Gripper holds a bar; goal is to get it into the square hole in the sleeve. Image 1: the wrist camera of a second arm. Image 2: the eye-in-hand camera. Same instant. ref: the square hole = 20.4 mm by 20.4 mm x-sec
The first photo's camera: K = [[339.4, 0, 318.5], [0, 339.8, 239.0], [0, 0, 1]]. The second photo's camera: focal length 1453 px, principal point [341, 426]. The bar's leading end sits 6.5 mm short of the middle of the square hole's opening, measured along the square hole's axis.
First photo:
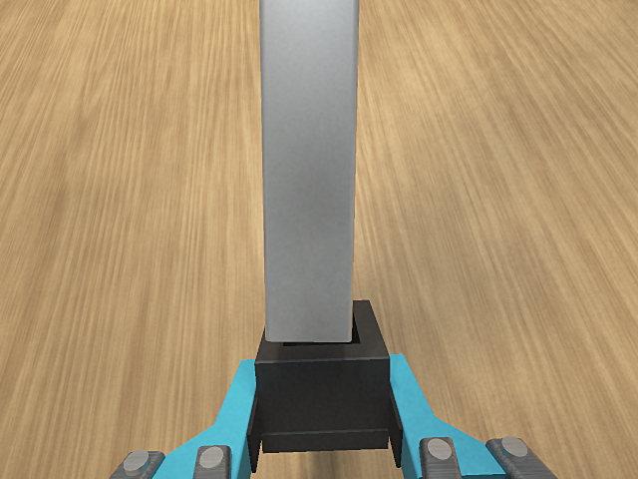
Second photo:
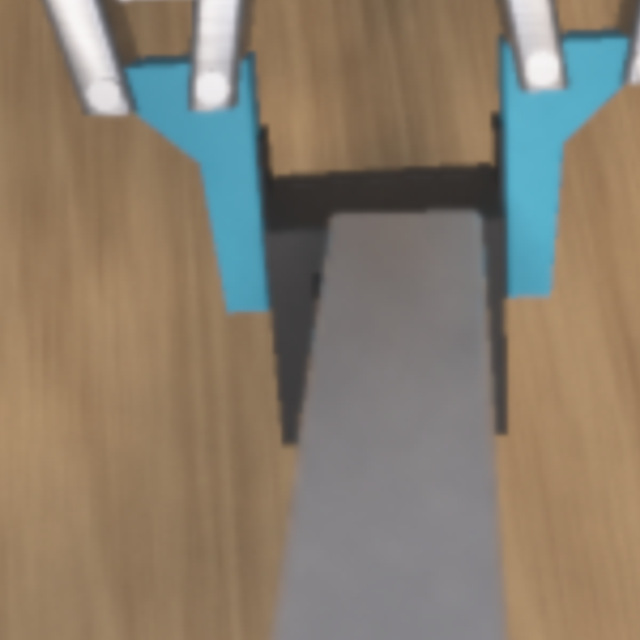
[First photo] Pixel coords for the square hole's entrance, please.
[321, 325]
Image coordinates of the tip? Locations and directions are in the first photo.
[309, 324]
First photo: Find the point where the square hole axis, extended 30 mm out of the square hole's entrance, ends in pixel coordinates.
[317, 225]
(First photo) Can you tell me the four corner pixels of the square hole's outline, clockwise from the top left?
[288, 310], [352, 308], [360, 343], [282, 346]
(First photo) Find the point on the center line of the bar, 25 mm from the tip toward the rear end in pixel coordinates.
[310, 227]
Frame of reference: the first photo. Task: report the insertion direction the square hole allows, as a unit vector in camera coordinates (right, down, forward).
[0.03, 0.97, 0.25]
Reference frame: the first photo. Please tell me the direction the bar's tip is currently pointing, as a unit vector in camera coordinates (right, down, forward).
[-0.01, 0.99, 0.15]
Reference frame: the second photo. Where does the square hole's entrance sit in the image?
[389, 337]
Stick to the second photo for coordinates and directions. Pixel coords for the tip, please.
[406, 281]
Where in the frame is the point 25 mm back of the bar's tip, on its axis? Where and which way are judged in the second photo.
[403, 374]
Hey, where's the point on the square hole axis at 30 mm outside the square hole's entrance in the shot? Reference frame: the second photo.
[391, 431]
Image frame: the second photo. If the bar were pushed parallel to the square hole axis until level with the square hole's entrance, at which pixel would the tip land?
[406, 264]
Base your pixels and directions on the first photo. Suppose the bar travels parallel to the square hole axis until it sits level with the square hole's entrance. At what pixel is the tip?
[310, 346]
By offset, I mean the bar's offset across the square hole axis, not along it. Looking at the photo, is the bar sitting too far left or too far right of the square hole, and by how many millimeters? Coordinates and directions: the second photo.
Too far right, 2.7 mm
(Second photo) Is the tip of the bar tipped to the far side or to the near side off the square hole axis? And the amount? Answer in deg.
near side, 6°
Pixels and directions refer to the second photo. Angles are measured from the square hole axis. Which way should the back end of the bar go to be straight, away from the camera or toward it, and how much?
Toward the camera, 6 degrees.
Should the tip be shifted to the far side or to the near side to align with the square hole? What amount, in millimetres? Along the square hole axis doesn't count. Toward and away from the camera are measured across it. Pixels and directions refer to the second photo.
far side, 10.8 mm
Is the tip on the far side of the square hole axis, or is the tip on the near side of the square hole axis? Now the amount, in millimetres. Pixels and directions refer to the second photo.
near side, 10.8 mm
